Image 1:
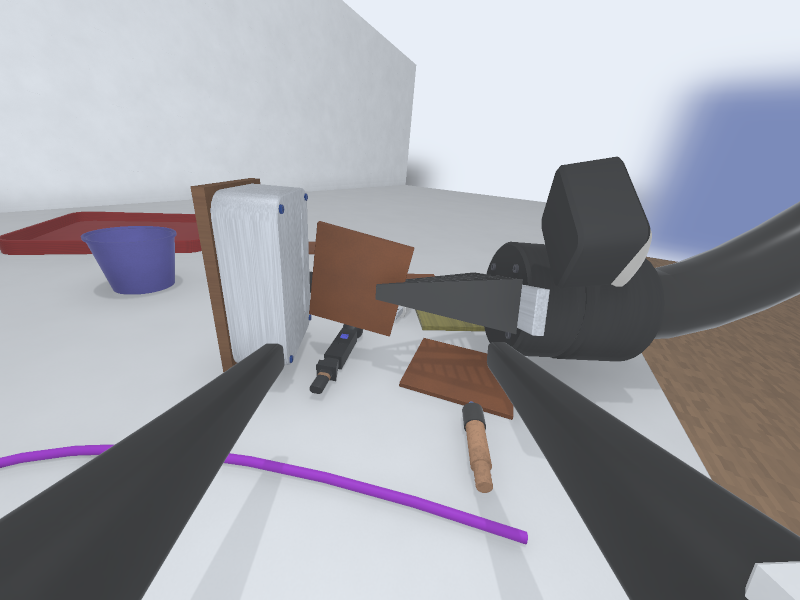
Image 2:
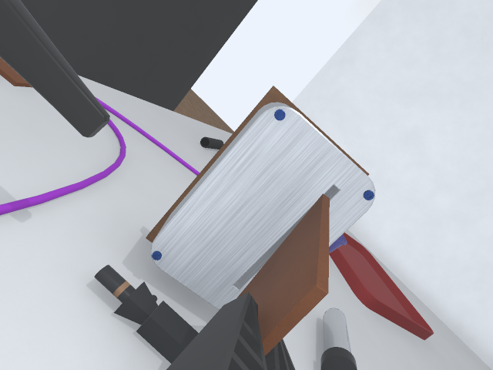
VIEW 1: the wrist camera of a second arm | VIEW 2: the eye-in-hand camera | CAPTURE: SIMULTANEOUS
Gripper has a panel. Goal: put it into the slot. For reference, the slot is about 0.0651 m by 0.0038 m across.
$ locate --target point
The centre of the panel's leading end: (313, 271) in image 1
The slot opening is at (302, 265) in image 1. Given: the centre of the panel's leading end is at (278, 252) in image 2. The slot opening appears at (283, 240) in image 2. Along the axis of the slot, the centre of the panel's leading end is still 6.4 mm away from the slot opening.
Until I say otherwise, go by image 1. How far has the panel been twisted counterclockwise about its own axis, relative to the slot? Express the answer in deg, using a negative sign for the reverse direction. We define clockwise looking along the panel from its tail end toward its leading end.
+8
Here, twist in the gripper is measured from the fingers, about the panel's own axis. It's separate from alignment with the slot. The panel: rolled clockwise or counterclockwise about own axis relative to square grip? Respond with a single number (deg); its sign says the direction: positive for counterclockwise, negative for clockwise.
+26
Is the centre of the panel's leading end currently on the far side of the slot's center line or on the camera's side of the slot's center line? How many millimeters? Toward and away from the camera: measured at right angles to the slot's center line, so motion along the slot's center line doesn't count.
Far side, 0.5 mm
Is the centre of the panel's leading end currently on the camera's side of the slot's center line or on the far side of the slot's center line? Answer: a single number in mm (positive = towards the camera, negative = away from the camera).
-0.5
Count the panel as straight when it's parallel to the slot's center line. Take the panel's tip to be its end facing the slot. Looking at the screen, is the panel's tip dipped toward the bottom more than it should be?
No
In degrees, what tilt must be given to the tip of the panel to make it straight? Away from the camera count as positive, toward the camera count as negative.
-6°
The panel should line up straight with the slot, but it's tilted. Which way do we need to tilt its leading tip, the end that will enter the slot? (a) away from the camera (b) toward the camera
b
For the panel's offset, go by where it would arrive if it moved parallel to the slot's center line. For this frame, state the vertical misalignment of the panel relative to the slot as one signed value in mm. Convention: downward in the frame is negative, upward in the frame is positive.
-3.2 mm
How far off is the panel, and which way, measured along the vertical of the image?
3.2 mm toward the bottom
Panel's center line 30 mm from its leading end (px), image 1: (360, 284)
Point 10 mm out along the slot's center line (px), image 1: (319, 266)
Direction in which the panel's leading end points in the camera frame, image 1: [-0.96, -0.27, 0.00]
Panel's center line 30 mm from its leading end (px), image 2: (264, 299)
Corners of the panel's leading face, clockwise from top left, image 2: (322, 193), (329, 198), (242, 300), (237, 297)
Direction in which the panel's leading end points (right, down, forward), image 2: [0.24, -0.31, 0.92]
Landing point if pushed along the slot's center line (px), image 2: (277, 244)
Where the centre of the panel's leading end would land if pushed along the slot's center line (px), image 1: (302, 270)
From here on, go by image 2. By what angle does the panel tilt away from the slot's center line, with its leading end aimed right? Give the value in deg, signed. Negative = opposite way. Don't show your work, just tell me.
+13
